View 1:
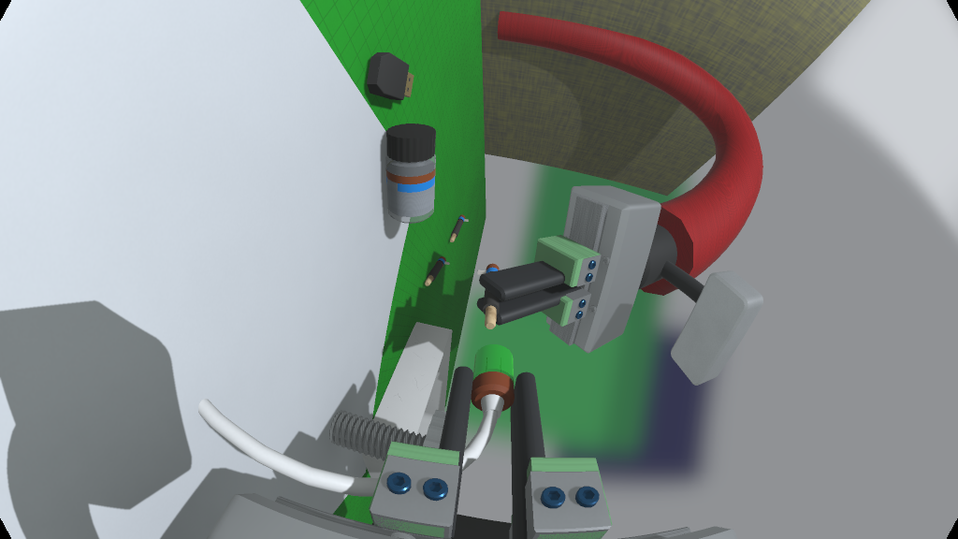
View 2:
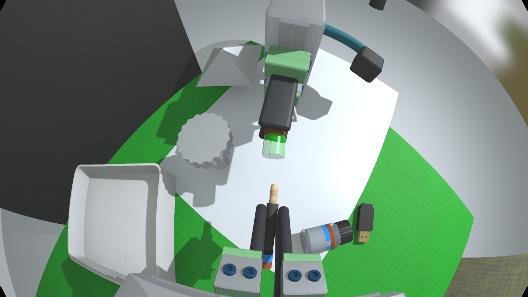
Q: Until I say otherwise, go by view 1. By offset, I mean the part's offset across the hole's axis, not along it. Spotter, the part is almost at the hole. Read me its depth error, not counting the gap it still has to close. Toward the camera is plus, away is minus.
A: +3.2 mm

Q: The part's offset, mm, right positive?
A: -2.1 mm

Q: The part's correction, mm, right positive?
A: 2.1 mm
